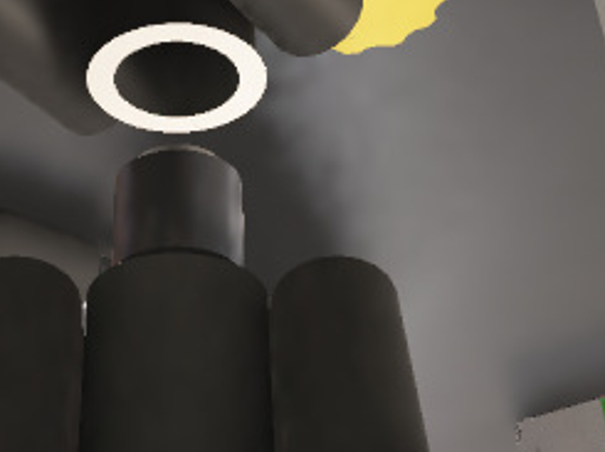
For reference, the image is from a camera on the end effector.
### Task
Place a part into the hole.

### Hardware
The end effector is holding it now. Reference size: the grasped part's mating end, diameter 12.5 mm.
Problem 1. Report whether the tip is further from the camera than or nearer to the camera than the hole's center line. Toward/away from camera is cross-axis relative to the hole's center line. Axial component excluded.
further
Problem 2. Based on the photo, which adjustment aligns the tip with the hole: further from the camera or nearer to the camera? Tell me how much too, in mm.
nearer, 2 mm
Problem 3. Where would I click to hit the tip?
(178, 169)
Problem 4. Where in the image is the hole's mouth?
(176, 80)
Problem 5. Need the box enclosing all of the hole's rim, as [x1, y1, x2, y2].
[113, 40, 239, 116]
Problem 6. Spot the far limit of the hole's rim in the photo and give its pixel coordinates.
(176, 116)
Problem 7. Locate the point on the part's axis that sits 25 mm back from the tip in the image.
(176, 417)
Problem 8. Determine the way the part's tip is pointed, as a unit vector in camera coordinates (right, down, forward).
[0.01, -0.71, 0.70]
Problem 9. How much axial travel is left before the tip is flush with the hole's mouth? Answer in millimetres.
9 mm
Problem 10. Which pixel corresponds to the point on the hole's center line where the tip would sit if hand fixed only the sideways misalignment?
(176, 158)
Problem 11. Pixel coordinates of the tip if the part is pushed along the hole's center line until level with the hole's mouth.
(177, 91)
